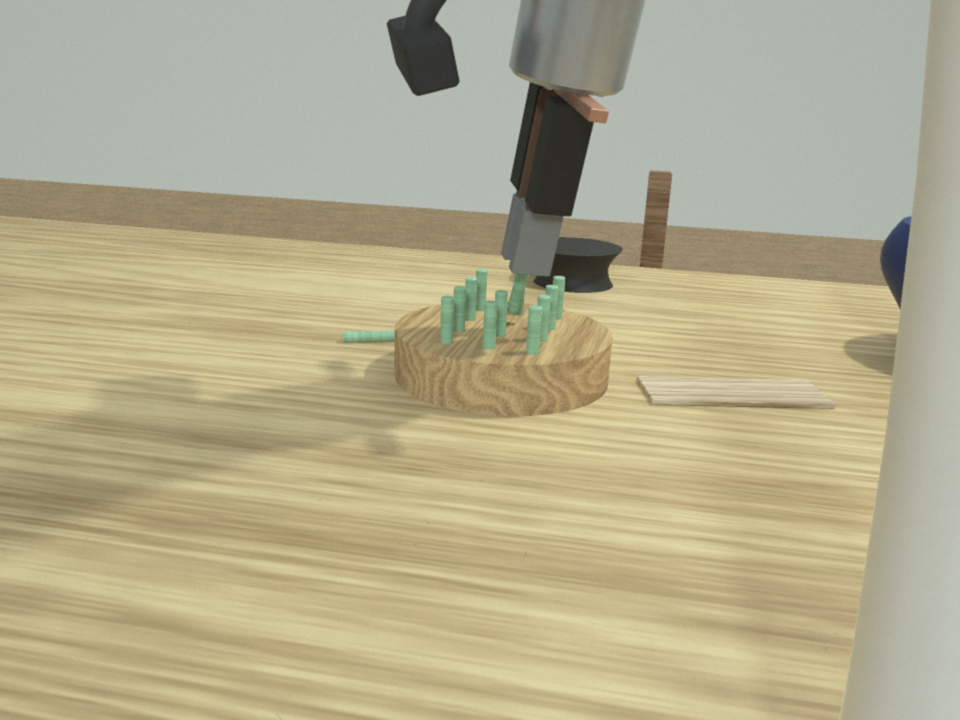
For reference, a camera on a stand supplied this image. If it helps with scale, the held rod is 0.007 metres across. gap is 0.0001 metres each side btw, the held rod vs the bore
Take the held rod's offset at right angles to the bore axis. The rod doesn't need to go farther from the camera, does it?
Yes, it does.
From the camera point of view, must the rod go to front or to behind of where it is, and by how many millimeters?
To behind, 3.3 mm
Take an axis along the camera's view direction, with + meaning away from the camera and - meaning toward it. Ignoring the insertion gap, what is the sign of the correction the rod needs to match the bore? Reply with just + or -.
+
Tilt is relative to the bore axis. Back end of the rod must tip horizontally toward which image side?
Left
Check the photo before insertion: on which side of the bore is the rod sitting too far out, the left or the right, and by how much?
The right, 1.3 mm
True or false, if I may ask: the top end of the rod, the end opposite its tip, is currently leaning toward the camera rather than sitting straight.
True
